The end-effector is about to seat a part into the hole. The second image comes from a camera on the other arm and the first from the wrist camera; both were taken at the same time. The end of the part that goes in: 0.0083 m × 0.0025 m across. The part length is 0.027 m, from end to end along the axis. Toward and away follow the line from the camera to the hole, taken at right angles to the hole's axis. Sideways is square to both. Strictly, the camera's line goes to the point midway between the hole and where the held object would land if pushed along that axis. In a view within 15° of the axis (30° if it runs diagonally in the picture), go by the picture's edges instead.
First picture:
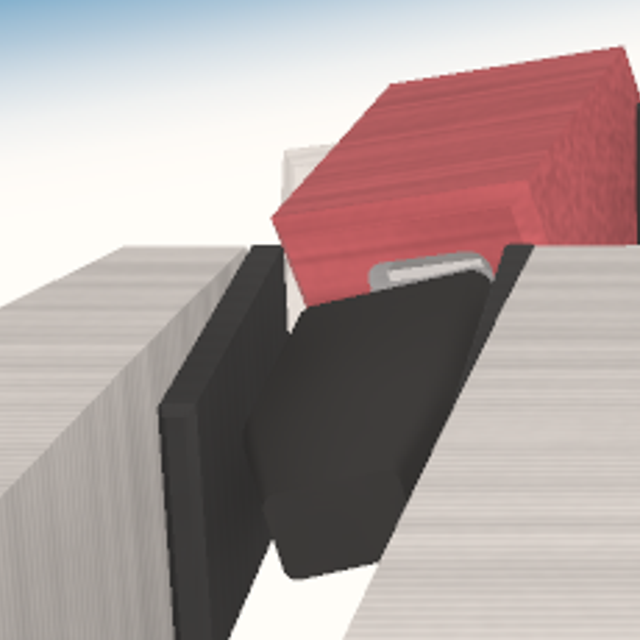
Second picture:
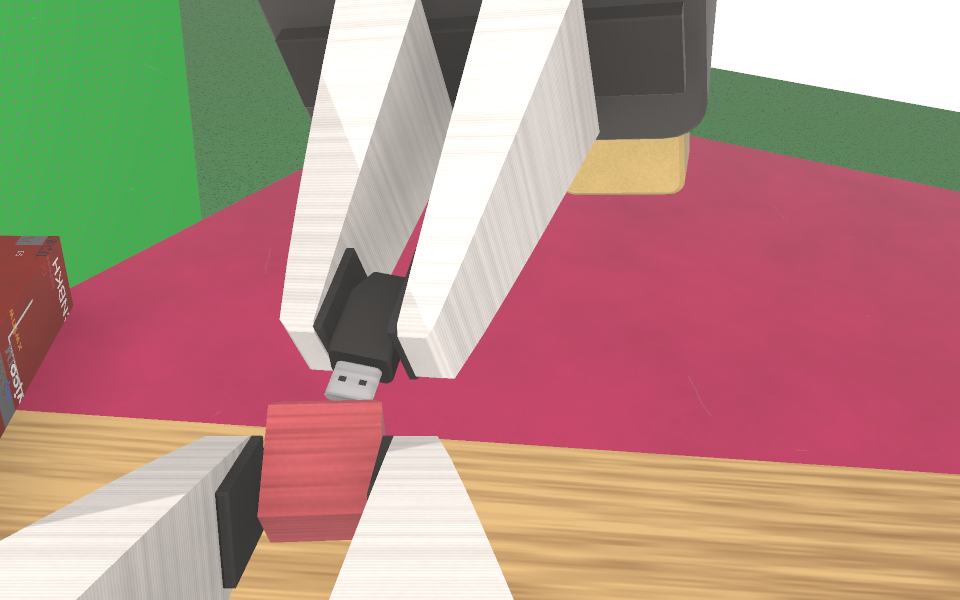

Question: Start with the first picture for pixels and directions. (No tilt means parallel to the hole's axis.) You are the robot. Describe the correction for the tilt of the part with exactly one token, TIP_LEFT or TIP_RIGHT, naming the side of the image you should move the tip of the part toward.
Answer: TIP_RIGHT

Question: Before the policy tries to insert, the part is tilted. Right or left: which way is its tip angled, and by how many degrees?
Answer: Left, 6.9 degrees

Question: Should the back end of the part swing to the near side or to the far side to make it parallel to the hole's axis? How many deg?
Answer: Far side, 14.7 degrees

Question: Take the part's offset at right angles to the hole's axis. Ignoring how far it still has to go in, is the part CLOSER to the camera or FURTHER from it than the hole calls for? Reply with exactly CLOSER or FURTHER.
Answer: CLOSER

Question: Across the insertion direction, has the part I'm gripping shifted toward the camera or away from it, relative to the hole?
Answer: It has shifted toward the camera.

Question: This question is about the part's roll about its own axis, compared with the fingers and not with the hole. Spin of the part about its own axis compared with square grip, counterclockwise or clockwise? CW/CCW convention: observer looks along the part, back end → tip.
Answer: Counterclockwise

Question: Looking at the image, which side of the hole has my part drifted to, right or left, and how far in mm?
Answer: Right, 1 mm

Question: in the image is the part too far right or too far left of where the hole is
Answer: too far right
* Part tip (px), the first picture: (430, 294)
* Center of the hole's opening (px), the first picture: (430, 276)
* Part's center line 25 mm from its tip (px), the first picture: (348, 507)
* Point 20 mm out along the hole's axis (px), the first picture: (284, 473)
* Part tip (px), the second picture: (347, 400)
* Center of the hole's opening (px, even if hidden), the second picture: (336, 416)
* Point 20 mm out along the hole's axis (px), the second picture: (340, 316)
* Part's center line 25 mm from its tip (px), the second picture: (388, 289)
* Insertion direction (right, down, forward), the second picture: [0.05, 0.83, -0.55]
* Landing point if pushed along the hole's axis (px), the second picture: (346, 417)
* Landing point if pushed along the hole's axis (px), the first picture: (451, 265)

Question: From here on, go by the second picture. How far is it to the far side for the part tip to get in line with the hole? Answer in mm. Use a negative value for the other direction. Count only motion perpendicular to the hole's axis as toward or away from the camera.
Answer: 0
